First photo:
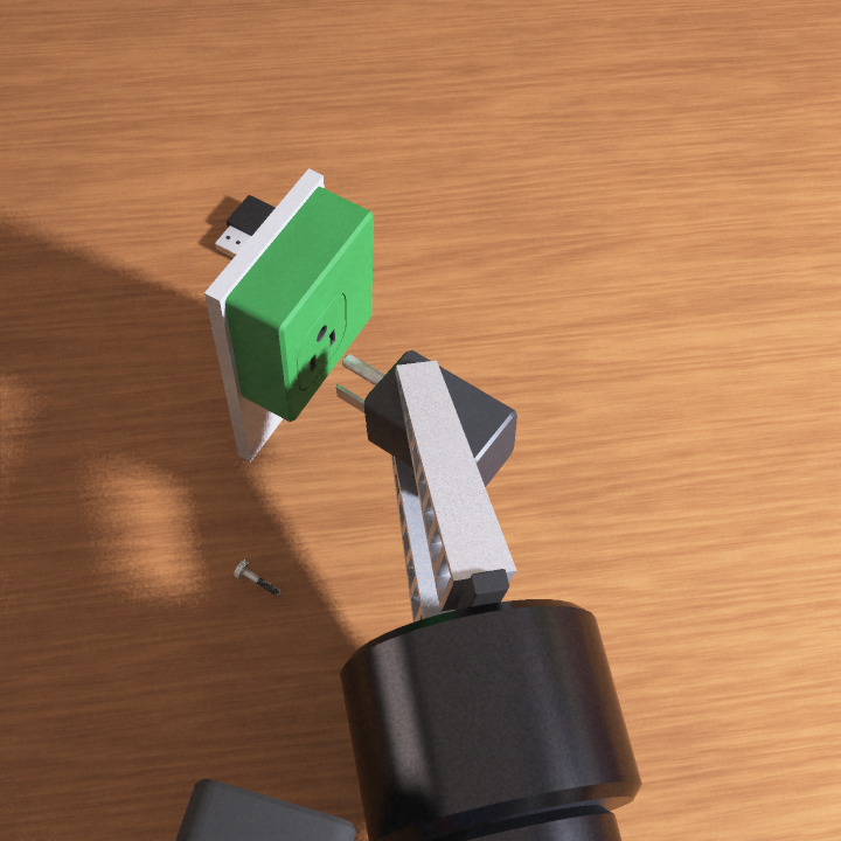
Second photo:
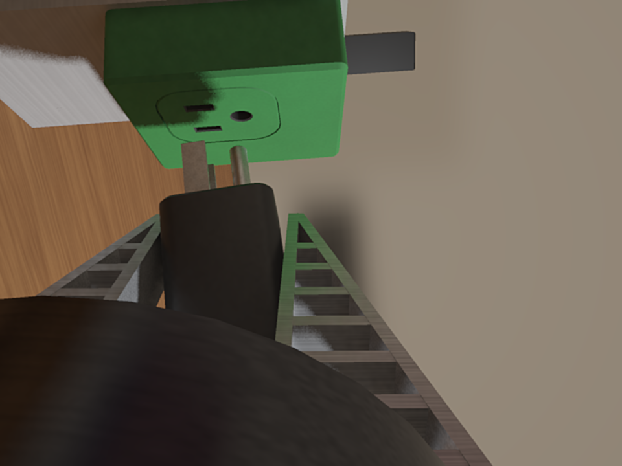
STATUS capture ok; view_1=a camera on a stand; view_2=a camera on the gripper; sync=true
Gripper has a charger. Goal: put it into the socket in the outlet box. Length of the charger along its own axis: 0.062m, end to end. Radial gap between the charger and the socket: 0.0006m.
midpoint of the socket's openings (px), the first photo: [322, 342]
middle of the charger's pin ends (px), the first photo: [347, 369]
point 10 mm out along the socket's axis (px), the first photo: [346, 355]
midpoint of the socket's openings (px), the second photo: [221, 117]
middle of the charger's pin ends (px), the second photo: [216, 151]
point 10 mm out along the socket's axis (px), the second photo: [222, 149]
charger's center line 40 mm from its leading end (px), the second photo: [231, 288]
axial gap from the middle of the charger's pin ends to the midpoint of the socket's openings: 13 mm
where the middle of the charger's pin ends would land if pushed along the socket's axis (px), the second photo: [215, 110]
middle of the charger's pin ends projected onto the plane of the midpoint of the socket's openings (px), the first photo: [316, 353]
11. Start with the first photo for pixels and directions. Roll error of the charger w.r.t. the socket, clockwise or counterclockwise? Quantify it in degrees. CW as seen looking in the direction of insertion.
0 deg
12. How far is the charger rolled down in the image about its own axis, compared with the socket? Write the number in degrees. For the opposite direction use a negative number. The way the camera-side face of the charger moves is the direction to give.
0
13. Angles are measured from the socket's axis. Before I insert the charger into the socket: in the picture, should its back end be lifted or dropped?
Lifted
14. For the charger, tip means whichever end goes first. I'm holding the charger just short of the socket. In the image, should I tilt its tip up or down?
Down
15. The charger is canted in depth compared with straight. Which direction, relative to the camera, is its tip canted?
Away from the camera
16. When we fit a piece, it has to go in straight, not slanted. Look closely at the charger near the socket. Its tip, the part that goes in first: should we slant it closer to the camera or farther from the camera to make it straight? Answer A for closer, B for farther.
A
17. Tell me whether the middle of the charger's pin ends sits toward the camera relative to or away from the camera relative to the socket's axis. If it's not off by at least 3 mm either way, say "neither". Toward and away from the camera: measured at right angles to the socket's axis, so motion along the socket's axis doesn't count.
neither
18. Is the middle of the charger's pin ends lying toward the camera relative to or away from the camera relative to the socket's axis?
toward
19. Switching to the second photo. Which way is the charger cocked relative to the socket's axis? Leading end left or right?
left
